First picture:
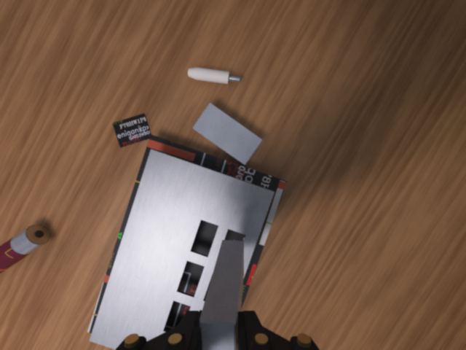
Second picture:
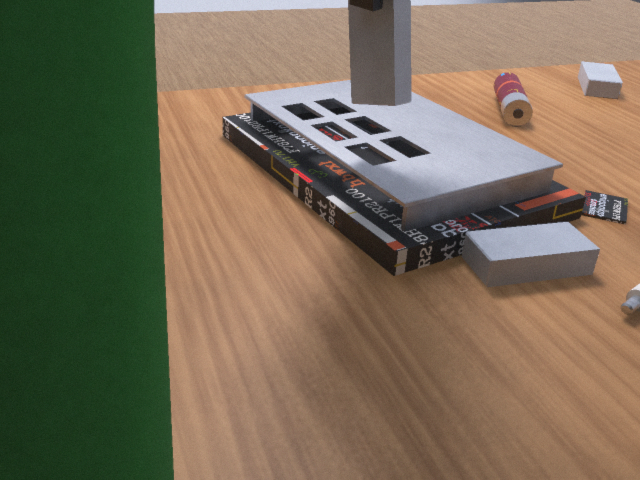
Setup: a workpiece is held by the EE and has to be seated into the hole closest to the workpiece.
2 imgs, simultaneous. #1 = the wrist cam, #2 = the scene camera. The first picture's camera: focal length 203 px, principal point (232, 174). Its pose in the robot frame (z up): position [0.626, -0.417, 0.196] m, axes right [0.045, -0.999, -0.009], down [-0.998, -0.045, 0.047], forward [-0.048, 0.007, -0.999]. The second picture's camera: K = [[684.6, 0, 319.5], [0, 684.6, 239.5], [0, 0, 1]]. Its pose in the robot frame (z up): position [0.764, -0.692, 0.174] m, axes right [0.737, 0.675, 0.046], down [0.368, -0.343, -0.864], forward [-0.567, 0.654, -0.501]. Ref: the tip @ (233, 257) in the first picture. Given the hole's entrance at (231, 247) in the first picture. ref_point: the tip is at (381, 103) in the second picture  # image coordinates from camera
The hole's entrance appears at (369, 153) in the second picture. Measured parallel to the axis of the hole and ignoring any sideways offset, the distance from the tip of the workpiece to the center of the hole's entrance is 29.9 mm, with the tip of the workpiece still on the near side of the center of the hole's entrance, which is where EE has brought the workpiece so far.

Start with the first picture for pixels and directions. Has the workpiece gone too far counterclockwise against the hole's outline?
Yes
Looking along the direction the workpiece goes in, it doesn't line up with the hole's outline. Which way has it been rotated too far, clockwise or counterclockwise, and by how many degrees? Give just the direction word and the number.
counterclockwise 18
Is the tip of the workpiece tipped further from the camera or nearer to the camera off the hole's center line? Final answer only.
Nearer
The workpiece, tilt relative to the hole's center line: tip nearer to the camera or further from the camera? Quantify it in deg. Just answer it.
Nearer, 12 deg
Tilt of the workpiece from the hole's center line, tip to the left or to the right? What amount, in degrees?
Right, 5 deg
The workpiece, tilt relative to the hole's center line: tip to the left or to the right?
Right
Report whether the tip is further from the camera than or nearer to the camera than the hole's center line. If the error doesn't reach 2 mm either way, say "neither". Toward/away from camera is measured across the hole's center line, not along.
Nearer
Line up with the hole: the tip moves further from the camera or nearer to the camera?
Further
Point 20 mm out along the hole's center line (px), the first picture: (230, 259)
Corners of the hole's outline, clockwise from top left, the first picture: (228, 228), (245, 235), (234, 266), (217, 260)
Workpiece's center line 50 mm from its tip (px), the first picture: (221, 330)
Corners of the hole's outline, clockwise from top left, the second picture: (343, 146), (366, 142), (396, 160), (372, 165)
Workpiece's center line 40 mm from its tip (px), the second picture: (379, 21)
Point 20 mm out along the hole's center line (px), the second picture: (372, 118)
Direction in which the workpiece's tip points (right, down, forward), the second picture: [0.05, 0.95, 0.31]
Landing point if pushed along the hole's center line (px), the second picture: (376, 157)
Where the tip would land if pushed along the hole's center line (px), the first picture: (233, 241)
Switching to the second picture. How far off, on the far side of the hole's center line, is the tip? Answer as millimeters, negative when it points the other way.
-4.7
